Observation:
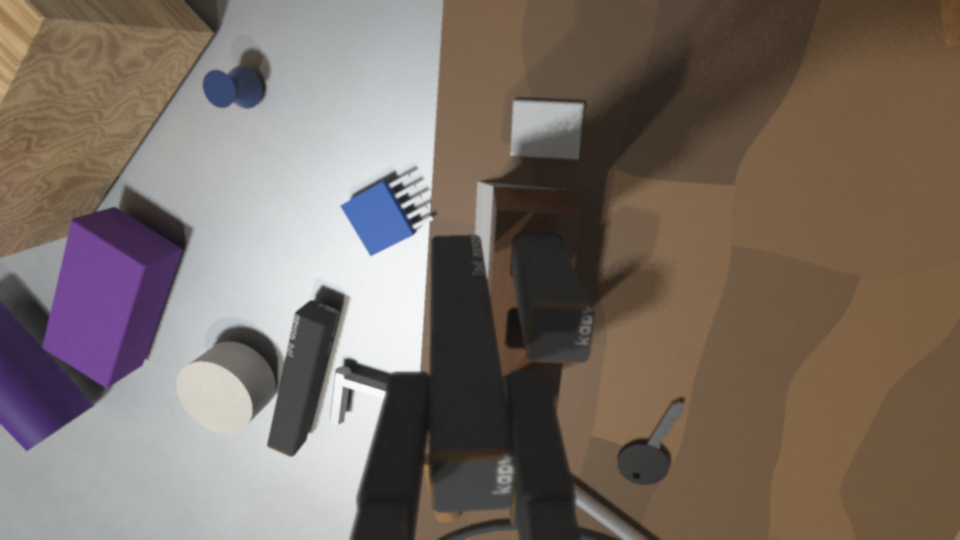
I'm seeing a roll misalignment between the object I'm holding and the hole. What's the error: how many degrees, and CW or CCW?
3° CCW
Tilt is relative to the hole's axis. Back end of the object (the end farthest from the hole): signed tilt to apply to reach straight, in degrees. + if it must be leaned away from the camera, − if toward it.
-11°
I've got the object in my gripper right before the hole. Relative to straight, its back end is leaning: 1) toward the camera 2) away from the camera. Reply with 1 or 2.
2
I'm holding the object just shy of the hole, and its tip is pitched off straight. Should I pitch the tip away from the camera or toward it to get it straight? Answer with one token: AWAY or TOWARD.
AWAY
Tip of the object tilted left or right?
Left
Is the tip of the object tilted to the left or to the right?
The tip is tilted to the left.
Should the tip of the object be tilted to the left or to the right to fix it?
The tip should be tilted to the right.
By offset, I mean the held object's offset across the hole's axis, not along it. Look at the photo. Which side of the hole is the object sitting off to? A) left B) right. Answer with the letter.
A
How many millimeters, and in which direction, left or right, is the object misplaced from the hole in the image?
24 mm, left
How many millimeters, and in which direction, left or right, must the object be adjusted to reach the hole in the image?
24 mm, right
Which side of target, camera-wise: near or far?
Near.
